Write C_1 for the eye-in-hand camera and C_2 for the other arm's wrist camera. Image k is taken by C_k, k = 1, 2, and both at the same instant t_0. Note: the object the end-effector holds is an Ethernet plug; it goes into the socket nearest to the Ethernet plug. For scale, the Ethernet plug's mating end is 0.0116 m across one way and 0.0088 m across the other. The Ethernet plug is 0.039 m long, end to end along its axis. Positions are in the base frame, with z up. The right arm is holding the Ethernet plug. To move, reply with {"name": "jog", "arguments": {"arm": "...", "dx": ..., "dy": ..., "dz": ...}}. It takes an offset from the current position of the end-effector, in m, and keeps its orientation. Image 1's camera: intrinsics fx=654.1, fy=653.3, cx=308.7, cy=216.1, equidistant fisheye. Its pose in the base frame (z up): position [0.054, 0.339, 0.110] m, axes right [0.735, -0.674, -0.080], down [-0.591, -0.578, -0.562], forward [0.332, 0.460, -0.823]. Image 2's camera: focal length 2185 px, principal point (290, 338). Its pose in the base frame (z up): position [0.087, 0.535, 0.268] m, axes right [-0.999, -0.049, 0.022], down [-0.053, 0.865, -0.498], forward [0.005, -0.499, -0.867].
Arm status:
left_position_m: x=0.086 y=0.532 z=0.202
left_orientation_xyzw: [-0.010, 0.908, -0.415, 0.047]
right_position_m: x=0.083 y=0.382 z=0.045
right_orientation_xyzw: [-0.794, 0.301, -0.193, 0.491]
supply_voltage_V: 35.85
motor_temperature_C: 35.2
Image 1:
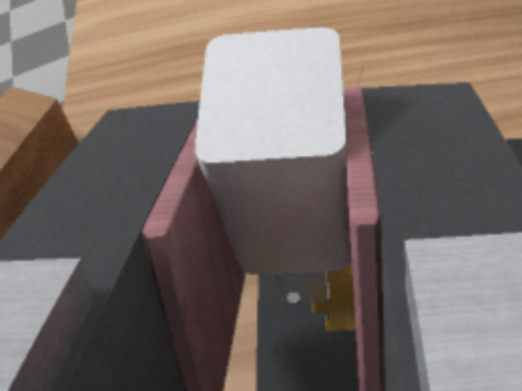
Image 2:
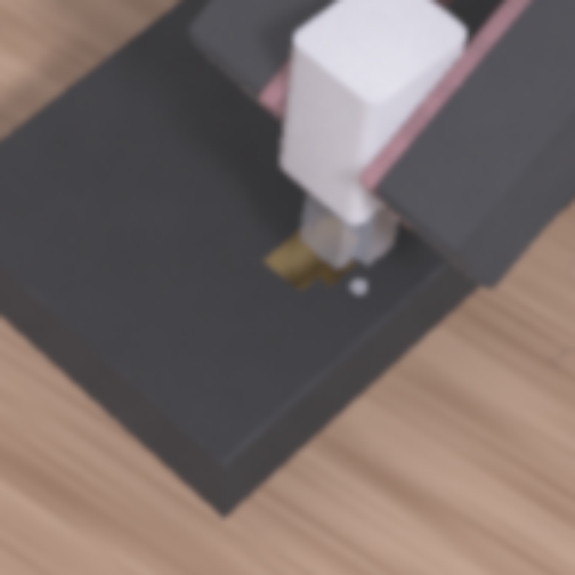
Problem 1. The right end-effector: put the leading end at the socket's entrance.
{"name": "jog", "arguments": {"arm": "right", "dx": 0.005, "dy": -0.003, "dz": -0.011}}
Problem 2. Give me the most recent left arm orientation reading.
[-0.010, 0.908, -0.415, 0.047]
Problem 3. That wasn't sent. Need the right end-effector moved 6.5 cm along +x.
{"name": "jog", "arguments": {"arm": "right", "dx": 0.065, "dy": 0.000, "dz": 0.000}}
